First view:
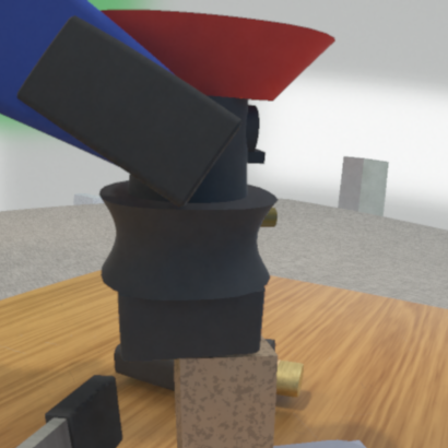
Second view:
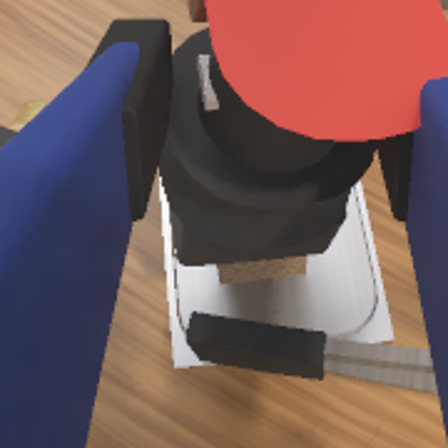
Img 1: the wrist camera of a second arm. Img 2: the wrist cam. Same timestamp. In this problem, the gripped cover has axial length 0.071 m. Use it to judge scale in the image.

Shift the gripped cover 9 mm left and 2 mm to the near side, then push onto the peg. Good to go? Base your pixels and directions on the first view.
Not yet. That move goes the wrong way. Tilt the gripped cover's back end 10° to the far side, pivoting on its leading end. Twist it 3° clockwise, as seen from its back end. Move the gripped cover 9 mm right and 2 mm to the near side. Then guide it straight on.

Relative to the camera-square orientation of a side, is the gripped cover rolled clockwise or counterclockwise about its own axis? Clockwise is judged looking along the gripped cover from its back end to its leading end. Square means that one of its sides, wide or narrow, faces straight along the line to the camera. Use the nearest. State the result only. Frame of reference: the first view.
counterclockwise

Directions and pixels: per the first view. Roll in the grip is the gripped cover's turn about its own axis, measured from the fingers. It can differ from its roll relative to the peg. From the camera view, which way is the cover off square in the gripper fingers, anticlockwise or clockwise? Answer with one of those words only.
anticlockwise

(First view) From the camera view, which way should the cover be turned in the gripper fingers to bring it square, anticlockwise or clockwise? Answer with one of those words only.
clockwise

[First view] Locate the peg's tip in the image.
(221, 342)

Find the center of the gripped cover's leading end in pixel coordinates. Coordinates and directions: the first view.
(183, 326)

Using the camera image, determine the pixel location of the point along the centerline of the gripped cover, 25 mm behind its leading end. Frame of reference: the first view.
(185, 227)

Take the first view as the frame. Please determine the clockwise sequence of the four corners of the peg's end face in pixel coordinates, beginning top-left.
(173, 330), (256, 328), (278, 355), (179, 359)

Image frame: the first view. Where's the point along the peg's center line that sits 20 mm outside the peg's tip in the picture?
(224, 261)

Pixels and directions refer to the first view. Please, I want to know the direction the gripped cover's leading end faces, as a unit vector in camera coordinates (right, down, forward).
[-0.11, 0.90, 0.41]

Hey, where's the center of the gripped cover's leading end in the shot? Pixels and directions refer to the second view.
(242, 193)

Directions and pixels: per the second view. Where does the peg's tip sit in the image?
(253, 161)

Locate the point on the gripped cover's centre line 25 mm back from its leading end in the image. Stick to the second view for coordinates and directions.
(262, 131)

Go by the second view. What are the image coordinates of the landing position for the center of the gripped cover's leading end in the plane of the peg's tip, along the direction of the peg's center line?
(243, 199)

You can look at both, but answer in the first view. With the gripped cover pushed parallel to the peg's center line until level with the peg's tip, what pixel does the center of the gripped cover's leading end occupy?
(183, 338)

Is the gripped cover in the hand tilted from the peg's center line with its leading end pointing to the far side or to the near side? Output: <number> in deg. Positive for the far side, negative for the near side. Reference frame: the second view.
0

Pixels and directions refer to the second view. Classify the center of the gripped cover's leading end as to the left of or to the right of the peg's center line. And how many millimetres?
3 mm left

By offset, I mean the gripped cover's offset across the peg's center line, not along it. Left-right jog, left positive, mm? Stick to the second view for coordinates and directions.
-3 mm
